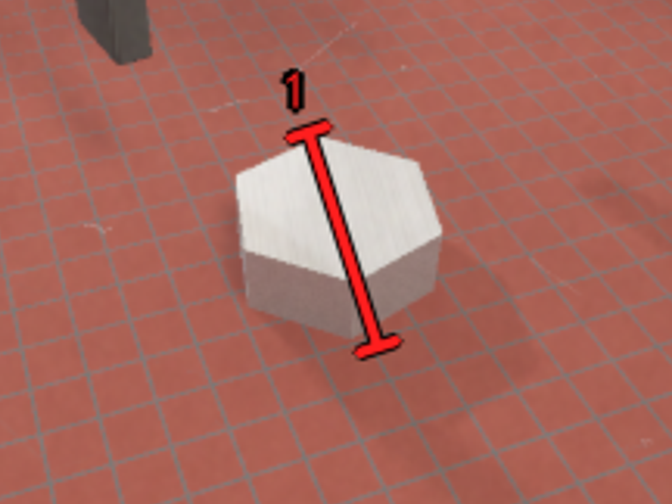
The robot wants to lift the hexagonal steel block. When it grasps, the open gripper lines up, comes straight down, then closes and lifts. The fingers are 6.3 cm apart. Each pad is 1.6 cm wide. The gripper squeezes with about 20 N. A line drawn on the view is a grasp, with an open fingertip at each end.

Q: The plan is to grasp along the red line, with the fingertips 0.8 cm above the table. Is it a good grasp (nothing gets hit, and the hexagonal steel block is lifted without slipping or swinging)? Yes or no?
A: Yes
